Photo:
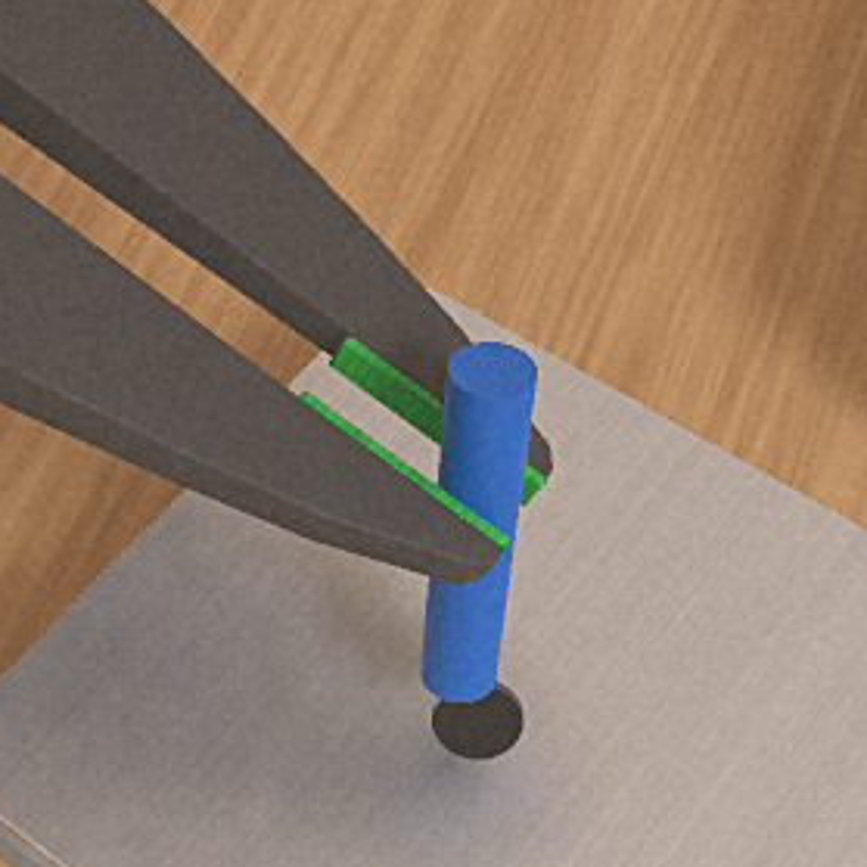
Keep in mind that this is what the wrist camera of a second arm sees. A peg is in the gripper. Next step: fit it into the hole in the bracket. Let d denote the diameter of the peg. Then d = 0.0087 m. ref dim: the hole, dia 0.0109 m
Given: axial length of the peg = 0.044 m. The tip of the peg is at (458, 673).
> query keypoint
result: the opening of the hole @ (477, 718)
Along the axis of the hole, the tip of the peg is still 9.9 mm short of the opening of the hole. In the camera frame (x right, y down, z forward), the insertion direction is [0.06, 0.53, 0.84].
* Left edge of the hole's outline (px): (431, 716)
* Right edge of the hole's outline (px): (524, 719)
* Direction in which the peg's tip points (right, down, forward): [-0.01, 0.70, 0.71]
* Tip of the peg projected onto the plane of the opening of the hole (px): (457, 714)
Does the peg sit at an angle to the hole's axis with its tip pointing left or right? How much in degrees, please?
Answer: 3° left
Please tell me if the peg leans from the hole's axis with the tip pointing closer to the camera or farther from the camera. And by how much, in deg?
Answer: 13° closer
